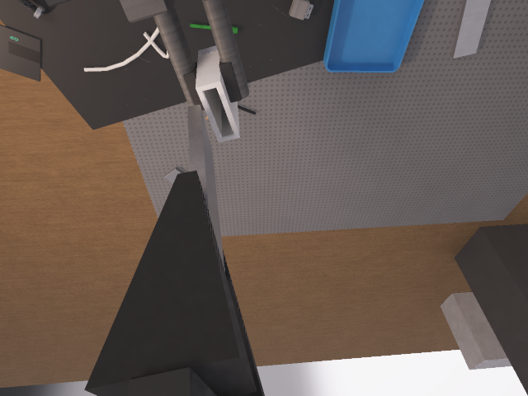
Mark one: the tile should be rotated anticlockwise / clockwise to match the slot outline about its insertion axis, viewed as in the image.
anticlockwise

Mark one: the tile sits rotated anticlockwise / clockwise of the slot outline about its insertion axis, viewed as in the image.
clockwise

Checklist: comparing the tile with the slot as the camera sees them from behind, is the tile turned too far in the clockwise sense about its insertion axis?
Yes

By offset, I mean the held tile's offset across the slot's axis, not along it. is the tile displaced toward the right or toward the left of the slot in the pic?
toward the left

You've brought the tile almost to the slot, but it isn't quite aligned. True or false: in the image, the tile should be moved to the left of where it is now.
False

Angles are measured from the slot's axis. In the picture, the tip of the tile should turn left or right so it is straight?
right

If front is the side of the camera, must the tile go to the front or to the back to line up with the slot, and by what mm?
To the front, 9.7 mm.

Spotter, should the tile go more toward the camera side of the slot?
Yes
